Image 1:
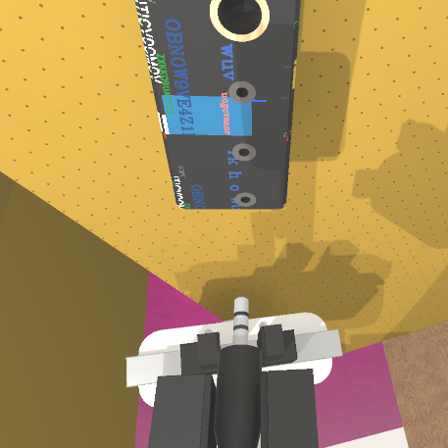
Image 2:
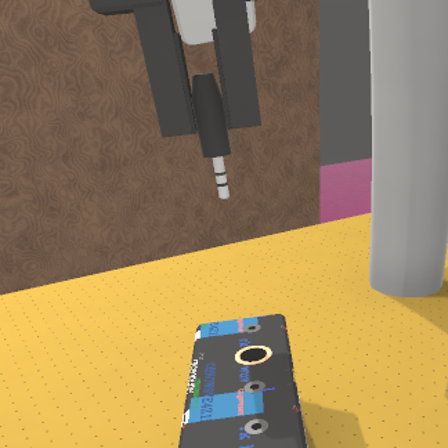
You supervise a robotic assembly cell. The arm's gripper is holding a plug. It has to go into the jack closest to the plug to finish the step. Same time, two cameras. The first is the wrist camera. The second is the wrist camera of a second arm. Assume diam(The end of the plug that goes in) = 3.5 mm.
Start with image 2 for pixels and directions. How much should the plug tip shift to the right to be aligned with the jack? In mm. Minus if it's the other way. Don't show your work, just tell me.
-1
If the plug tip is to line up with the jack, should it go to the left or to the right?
left
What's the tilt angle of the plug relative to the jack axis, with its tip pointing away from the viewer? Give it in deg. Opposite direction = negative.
0
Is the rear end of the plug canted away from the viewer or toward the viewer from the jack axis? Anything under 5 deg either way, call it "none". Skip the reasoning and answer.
none
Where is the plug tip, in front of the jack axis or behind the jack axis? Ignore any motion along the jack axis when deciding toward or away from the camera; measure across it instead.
in front
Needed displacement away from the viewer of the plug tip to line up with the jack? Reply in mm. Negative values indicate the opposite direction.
2
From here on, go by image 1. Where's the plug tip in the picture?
[241, 299]
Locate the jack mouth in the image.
[242, 92]
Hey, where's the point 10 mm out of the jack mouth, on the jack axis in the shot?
[241, 110]
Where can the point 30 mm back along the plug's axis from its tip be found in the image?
[238, 427]
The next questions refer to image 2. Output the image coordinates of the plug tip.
[224, 198]
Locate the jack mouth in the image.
[254, 386]
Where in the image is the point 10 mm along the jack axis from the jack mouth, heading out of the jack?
[251, 367]
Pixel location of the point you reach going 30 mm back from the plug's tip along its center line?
[207, 99]
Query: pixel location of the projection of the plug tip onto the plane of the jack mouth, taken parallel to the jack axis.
[258, 389]
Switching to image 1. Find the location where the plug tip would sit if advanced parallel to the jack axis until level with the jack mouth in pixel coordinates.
[246, 97]
